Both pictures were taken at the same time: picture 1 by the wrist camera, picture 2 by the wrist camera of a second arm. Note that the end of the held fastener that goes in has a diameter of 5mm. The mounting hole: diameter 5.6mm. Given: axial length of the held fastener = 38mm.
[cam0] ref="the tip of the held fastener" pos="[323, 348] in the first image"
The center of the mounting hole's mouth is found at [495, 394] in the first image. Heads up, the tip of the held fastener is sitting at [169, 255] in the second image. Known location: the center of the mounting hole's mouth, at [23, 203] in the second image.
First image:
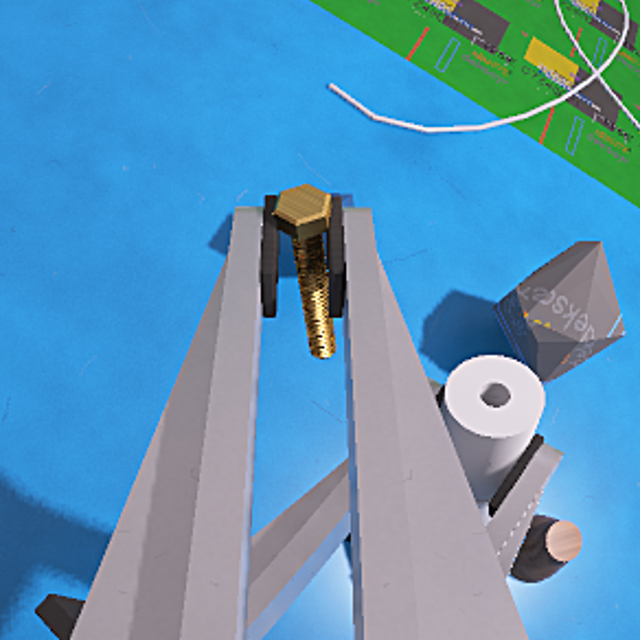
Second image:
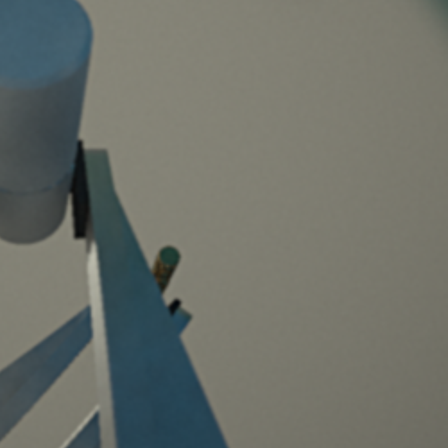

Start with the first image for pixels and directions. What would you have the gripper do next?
Swing the held fastener's tail end 4° right and 4° to the far side, pivoting on its tip. Shift the held fastener 3.19 cm right and 0.44 cm to the near side. Then push it straight in.
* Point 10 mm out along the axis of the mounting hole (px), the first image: [505, 361]
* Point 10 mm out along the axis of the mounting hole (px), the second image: [23, 221]
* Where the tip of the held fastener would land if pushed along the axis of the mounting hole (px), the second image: [171, 253]
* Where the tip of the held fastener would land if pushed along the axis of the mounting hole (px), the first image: [322, 354]
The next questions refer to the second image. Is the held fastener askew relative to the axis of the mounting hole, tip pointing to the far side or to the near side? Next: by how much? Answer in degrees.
Far side, 5°
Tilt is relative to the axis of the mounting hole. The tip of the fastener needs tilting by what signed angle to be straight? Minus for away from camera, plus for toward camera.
+5°
